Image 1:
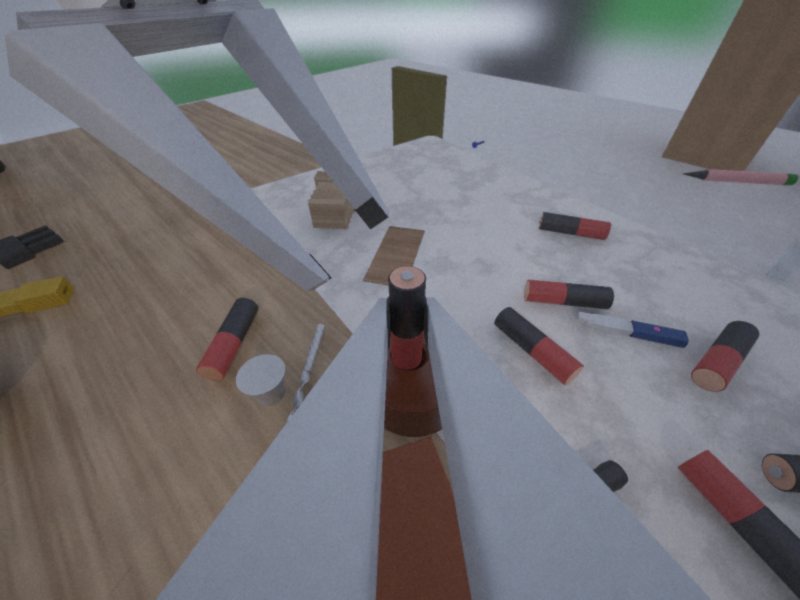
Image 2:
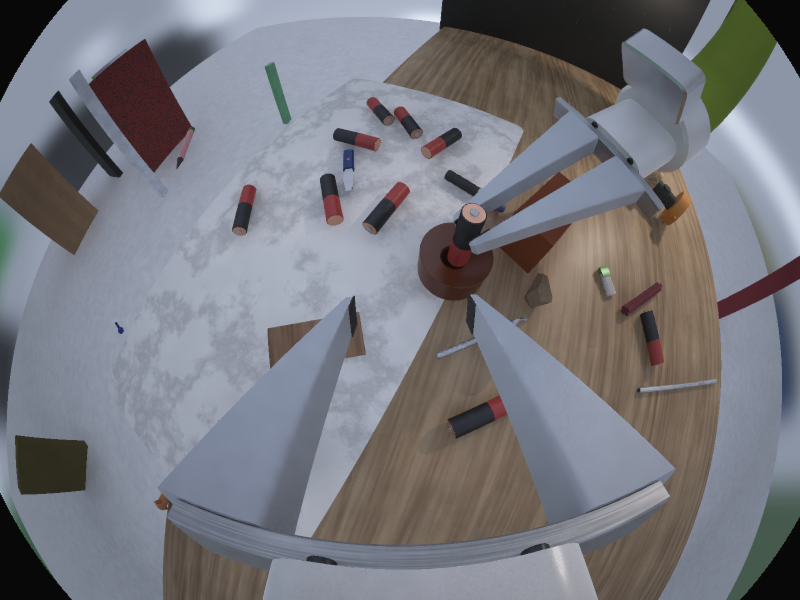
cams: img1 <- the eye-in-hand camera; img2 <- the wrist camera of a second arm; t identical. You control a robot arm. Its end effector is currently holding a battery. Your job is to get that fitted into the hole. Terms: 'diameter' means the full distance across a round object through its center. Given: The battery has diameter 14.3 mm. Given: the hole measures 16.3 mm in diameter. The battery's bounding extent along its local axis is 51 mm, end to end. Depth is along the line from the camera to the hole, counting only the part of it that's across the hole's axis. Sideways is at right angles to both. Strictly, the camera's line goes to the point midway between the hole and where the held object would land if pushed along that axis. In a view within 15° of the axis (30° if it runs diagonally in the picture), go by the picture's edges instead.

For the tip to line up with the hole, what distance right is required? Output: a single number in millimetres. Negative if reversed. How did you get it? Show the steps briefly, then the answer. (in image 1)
Tip at (406, 357), hole at (409, 354)
Gap along the axis ≈ 0.2 mm
Pushed straight in, it lands at (406, 357)
Its miss has a component of 3.1 px left
Scale that way ≈ 2.09 px/mm
Offset = 3.1 / 2.09 = 1.5 mm
Answer: 1.5

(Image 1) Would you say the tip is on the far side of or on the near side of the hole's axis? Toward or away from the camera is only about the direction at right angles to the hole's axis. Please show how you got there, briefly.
Image 1: tip at (406, 357), hole at (409, 354)
Image 2: tip at (457, 257), hole at (453, 257)
Let g be the gap along the axis, d the offset away from image 1's camera, and s the offset to the right in image 1
s ≈ -1.5 mm
In image 1 it looks -1.7 mm out along the axis: 0.59 g + 0.81 d + 0.01 s = -1.7
In image 2 it looks 0.6 mm out along the axis: 0.51 g - 0.62 d + 0.6 s = 0.6
Solving: g = 0.2 mm, d = -2.2 mm
Answer: Near side

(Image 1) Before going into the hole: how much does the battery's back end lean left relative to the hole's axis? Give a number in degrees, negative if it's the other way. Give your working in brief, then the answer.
Tip at (406, 357)
50 mm back along its center line: (407, 277)
If it were straight, that would be at (406, 278)
The difference has a component of 0.3 px right
At about 2.68 px/mm, that's 0.3 / 2.68 = 0.1 mm
Its back end leans asin(0.1 / 50) = 0° that way
Answer: 0
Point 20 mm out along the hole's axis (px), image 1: (410, 326)
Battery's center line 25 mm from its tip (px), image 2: (465, 238)
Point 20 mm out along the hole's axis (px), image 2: (459, 241)
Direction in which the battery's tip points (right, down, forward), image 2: [-0.01, 0.34, 0.94]
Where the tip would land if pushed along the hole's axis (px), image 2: (457, 257)

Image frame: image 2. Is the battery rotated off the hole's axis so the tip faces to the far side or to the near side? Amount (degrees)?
0 deg
